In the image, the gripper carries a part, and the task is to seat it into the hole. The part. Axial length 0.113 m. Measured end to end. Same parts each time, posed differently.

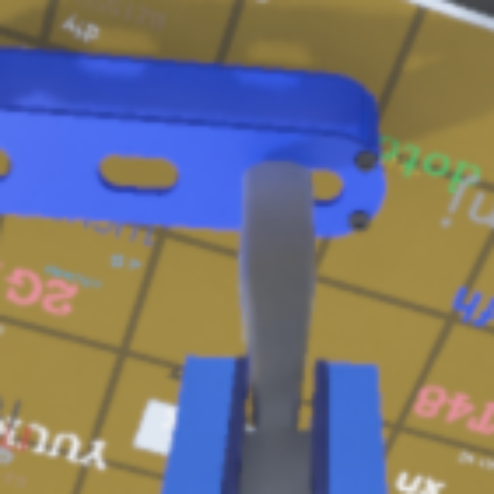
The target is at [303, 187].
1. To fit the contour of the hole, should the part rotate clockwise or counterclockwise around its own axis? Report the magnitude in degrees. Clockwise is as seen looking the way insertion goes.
3° clockwise

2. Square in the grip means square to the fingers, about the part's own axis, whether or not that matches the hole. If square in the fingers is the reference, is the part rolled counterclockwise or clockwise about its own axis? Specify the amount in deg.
1° counterclockwise

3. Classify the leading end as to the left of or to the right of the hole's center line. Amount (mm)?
6.2 mm left

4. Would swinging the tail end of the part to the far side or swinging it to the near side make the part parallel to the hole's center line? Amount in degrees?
3° to the near side

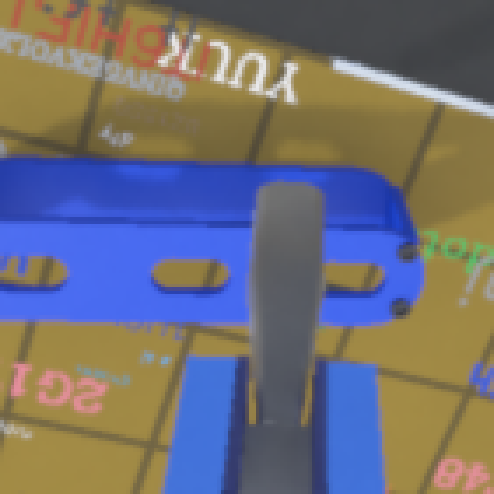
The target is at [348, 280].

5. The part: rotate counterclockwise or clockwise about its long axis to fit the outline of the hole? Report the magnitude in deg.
1° clockwise

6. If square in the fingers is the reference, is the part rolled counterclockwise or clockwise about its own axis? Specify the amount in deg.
0°

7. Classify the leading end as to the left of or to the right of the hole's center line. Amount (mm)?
9.2 mm left

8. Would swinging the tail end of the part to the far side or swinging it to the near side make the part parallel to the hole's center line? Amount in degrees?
1° to the near side

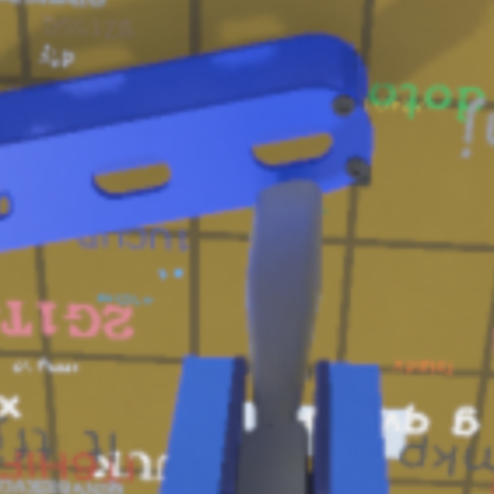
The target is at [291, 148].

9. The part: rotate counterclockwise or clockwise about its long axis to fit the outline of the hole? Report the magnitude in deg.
0°

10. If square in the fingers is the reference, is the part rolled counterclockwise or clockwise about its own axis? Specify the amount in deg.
15° counterclockwise

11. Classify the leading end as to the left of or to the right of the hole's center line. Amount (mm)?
0.1 mm left

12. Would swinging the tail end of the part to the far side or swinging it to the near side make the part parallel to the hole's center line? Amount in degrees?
0°

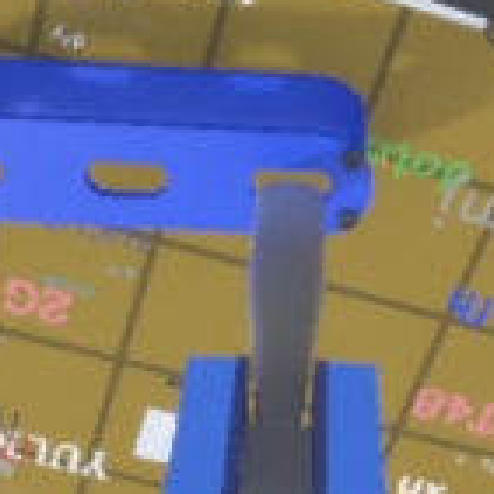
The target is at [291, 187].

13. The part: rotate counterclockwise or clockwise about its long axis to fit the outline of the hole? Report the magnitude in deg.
0°

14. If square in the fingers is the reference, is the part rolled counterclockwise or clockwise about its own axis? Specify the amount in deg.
0°

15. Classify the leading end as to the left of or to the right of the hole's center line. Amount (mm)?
0.0 mm

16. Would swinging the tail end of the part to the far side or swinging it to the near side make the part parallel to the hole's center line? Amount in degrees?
0°

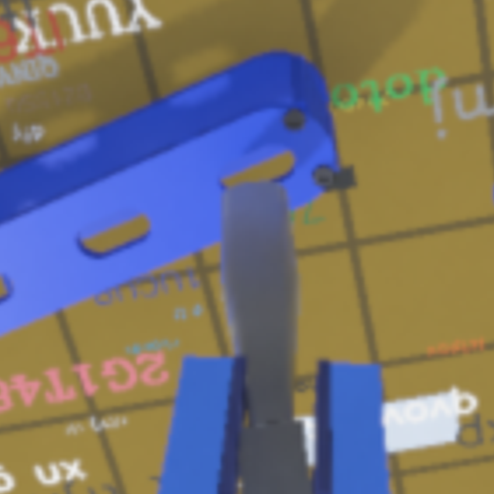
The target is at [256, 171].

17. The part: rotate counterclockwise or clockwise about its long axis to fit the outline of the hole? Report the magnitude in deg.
20° counterclockwise

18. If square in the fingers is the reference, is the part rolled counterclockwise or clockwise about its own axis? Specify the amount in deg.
8° counterclockwise

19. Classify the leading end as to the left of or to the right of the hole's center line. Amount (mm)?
0.6 mm left

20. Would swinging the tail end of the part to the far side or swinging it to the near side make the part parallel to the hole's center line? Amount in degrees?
0°

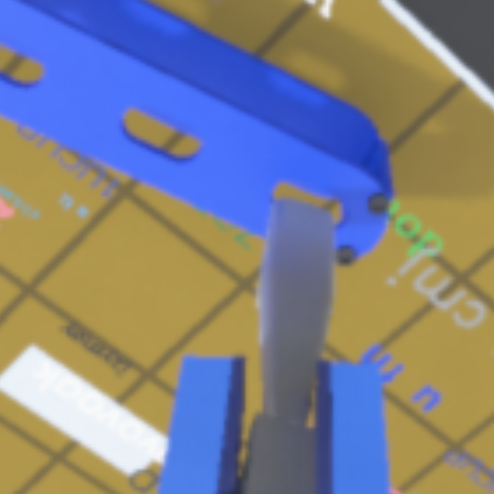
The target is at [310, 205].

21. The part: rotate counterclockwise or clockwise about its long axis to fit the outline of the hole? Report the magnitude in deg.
10° clockwise

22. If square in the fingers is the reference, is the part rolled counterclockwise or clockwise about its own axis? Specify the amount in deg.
16° clockwise

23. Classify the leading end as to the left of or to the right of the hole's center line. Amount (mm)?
1.6 mm left

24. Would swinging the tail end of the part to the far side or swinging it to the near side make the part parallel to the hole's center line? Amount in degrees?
4° to the far side

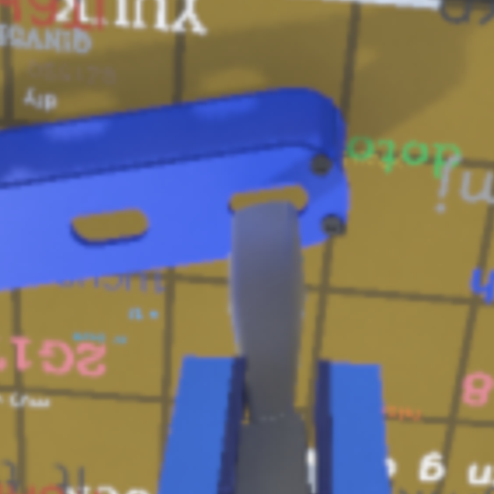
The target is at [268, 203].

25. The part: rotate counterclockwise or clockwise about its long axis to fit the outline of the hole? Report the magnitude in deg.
1° clockwise

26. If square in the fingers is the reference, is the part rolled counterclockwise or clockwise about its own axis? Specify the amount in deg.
13° counterclockwise

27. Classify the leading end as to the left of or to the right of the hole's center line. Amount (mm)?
0.8 mm left

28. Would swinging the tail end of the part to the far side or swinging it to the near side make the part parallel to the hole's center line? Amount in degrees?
4° to the far side

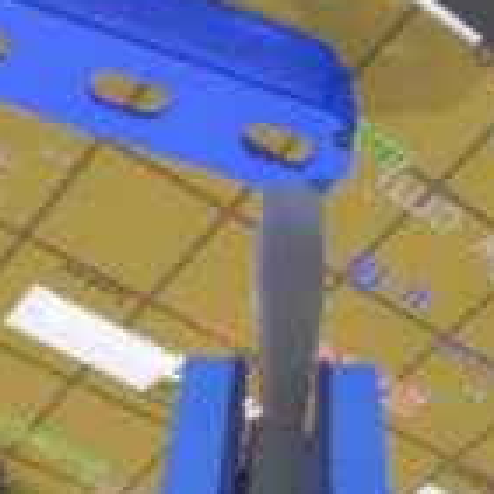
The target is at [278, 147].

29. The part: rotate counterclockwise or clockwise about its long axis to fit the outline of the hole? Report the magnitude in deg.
3° clockwise

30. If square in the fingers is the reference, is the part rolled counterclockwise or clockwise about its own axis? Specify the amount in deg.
17° clockwise

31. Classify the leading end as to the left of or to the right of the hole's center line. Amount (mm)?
3.4 mm right

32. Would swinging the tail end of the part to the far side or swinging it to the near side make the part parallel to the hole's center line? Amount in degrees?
8° to the far side
